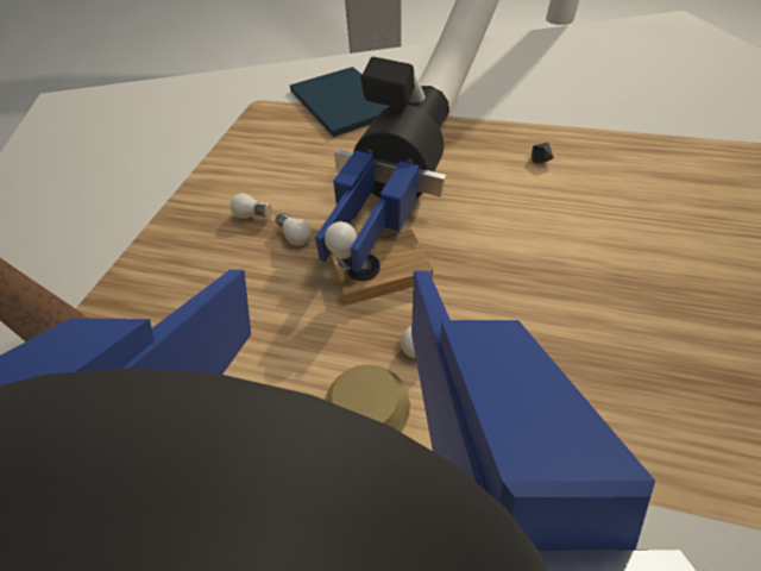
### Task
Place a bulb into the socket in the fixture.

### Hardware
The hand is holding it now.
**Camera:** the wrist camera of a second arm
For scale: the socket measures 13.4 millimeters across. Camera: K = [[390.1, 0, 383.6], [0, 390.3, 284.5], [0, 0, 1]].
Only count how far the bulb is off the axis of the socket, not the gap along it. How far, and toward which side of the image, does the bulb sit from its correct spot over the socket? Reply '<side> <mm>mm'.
left 11.5mm

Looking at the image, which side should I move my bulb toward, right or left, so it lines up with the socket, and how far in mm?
Right, 11.5 mm

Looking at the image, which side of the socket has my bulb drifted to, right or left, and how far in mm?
Left, 11.5 mm

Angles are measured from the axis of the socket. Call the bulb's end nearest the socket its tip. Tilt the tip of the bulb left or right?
Left

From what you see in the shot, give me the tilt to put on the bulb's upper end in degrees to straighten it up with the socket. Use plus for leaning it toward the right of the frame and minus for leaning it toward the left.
3°

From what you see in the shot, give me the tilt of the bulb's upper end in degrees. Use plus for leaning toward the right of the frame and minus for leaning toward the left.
-3°

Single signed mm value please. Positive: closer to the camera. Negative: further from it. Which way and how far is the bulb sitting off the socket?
3.0
